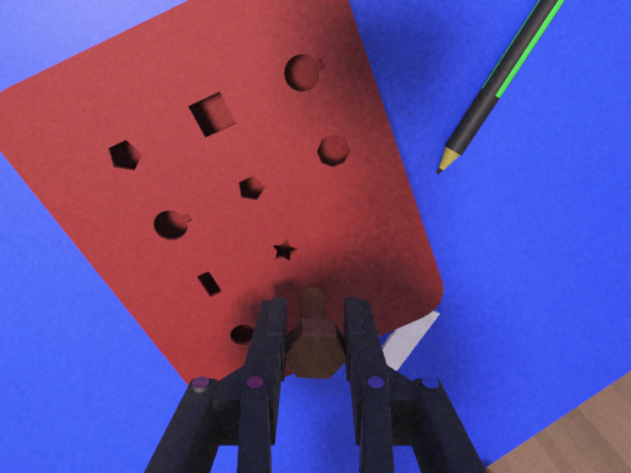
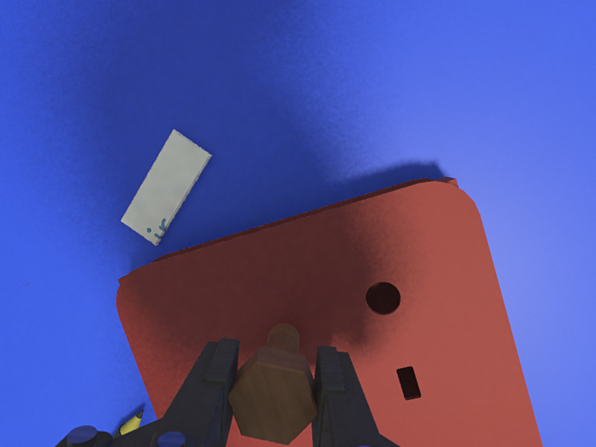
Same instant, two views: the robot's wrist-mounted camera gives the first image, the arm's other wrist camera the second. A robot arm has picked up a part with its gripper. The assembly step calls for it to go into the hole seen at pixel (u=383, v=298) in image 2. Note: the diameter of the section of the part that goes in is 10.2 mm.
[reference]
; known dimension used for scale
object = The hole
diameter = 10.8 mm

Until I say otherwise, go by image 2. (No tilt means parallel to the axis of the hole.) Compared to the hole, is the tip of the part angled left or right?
Left.
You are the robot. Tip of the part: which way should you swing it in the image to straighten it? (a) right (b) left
a
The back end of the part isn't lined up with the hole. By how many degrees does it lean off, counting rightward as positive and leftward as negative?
+5.7°
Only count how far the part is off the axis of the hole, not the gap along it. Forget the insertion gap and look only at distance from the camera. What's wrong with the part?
Too far from the camera.
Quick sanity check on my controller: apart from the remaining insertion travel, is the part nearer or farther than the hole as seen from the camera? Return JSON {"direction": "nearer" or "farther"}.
{"direction": "farther"}
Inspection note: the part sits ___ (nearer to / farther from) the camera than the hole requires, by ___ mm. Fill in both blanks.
Farther from, 18.6 mm
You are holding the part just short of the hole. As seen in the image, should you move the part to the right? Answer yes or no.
Yes
